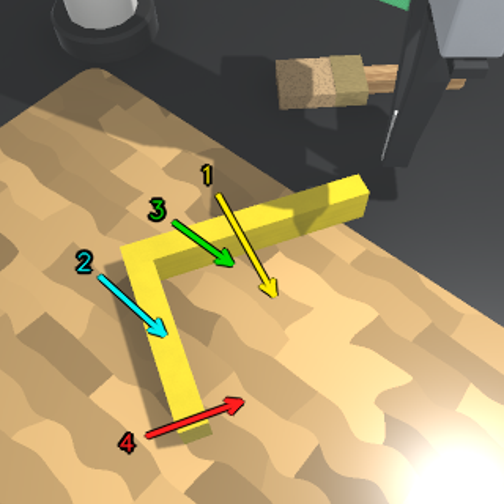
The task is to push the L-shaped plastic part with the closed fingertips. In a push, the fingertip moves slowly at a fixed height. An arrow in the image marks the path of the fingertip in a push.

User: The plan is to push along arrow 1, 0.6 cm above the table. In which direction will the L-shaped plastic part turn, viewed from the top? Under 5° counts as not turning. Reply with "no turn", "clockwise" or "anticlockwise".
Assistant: clockwise
